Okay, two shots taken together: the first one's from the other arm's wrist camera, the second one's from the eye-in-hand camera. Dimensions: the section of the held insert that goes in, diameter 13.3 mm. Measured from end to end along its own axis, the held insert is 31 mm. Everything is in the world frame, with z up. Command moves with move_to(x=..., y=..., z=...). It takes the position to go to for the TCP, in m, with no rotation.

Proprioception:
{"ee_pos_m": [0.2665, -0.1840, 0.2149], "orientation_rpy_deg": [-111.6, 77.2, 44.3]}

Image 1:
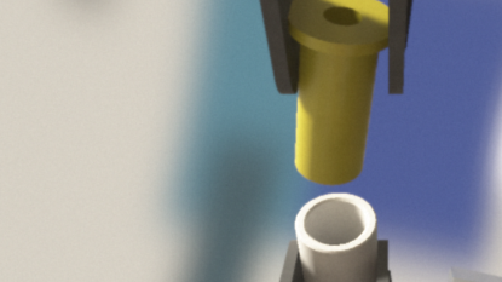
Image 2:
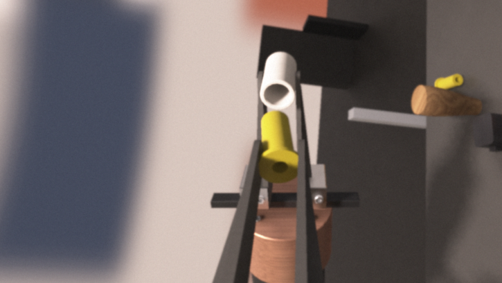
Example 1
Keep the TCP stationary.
move_to(x=0.2665, y=-0.1840, z=0.2149)
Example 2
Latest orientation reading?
[-111.6, 77.2, 44.3]
